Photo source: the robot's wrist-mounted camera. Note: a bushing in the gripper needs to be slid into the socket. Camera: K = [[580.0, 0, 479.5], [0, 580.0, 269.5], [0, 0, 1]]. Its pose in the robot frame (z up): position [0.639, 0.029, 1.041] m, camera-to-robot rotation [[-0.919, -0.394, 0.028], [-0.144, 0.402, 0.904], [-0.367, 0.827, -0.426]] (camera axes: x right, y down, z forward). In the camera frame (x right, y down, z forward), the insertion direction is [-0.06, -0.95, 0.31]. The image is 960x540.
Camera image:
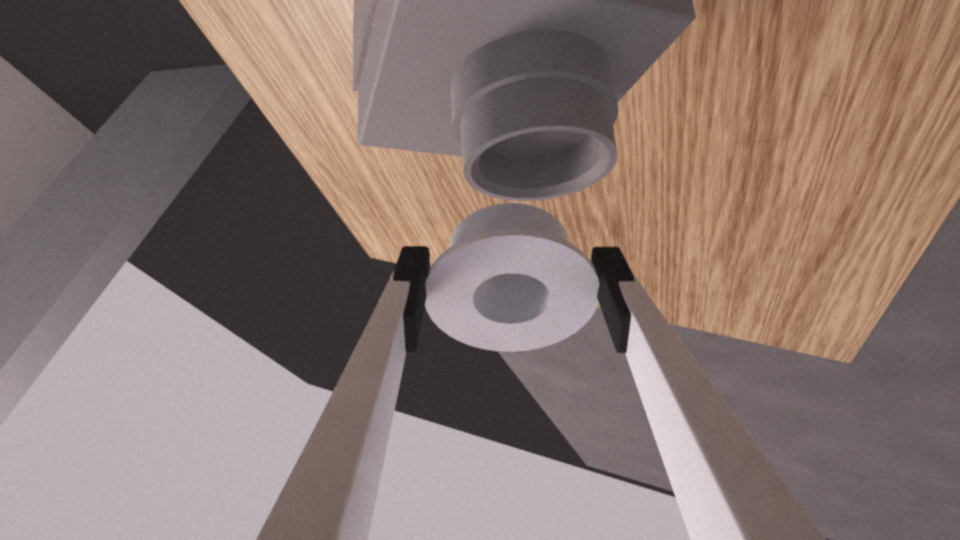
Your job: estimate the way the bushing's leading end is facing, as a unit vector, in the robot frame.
[0.30, 0.33, -0.89]

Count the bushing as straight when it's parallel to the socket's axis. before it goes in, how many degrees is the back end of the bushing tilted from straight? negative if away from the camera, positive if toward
+26°

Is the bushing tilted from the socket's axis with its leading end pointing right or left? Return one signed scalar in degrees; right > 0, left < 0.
1

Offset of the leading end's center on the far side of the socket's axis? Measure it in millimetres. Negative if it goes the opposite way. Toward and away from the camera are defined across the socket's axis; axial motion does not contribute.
7.2

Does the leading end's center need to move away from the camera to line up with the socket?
No

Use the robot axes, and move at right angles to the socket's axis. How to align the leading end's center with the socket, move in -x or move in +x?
-x

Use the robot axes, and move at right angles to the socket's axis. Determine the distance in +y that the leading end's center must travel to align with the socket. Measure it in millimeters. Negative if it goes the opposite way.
-9.4

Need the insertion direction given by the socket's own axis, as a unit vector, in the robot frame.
[0.44, -0.09, -0.89]
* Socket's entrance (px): (539, 168)
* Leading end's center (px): (509, 249)
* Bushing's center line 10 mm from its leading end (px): (510, 277)
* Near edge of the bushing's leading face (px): (504, 203)
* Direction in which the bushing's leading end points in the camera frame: [0.01, -0.72, 0.69]
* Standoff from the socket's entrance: 18.4 mm
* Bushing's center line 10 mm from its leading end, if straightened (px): (512, 286)
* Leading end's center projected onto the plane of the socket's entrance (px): (504, 184)
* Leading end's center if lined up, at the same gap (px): (547, 235)
